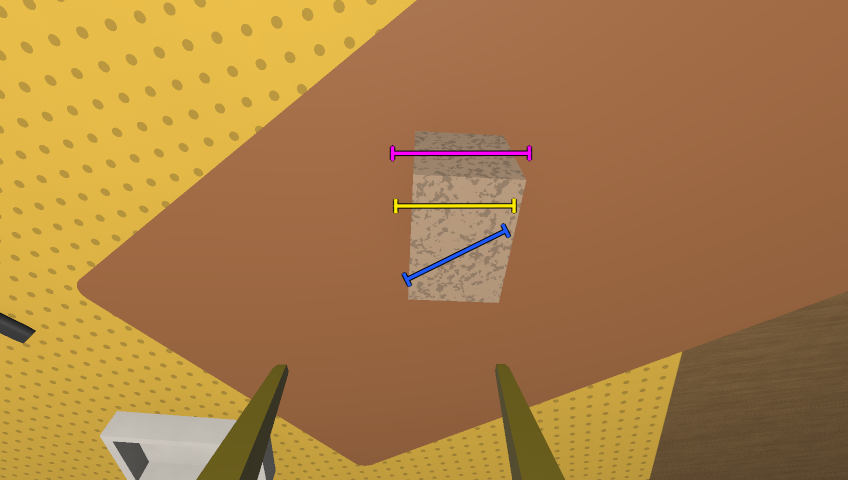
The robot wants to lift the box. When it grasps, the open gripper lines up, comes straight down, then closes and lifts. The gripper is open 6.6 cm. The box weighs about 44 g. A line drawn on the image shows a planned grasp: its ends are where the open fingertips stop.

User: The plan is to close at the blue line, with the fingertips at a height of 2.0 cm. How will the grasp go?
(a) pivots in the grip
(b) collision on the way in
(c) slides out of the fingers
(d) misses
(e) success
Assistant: c

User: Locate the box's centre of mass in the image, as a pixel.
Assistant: [456, 216]
